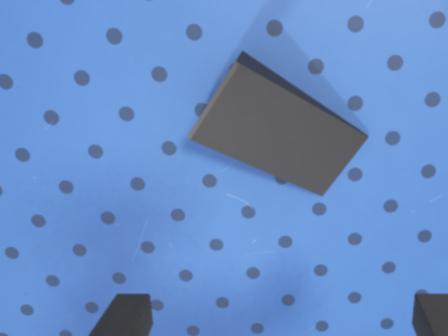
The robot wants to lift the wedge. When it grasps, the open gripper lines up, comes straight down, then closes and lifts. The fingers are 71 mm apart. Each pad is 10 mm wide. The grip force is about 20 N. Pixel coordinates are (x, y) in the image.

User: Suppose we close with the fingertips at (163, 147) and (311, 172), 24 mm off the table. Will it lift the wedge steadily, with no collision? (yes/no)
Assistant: no
